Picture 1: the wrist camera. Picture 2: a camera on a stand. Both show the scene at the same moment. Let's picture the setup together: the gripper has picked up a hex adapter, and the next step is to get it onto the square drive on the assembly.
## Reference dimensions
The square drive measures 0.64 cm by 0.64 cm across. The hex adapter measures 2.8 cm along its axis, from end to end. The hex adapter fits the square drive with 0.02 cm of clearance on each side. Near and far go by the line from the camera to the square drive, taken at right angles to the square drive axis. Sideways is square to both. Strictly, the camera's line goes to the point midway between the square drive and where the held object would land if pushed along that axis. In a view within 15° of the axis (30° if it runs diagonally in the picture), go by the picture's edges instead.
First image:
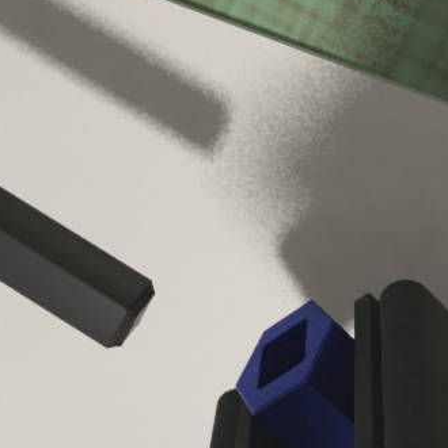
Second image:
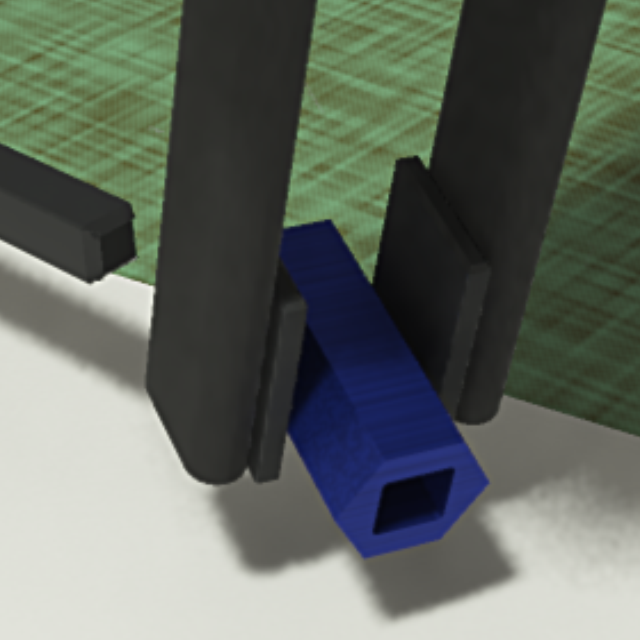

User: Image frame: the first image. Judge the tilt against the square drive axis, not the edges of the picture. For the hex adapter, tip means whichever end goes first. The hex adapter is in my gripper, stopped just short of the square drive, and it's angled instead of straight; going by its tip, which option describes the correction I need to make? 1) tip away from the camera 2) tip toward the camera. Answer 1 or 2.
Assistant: 1
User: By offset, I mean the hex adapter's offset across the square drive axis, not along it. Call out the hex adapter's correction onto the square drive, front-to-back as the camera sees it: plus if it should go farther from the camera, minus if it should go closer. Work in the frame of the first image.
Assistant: +4.0 mm
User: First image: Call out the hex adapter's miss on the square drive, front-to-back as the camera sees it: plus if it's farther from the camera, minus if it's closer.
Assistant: -4.0 mm
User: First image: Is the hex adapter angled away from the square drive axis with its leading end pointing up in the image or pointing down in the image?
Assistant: Up
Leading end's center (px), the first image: (282, 353)
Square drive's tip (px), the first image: (138, 319)
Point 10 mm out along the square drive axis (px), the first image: (214, 367)
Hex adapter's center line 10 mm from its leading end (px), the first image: (342, 407)
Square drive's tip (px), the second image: (117, 247)
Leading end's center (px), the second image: (284, 274)
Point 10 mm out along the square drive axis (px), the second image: (192, 283)
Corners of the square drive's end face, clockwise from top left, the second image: (94, 234), (135, 212), (140, 260), (99, 282)
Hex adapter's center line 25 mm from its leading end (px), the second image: (396, 472)
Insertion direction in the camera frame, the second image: [-0.74, -0.36, 0.57]
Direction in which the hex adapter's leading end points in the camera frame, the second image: [-0.40, -0.70, 0.59]
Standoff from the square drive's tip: 15.6 mm
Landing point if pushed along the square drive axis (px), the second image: (166, 220)
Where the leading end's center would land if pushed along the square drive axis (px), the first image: (160, 277)
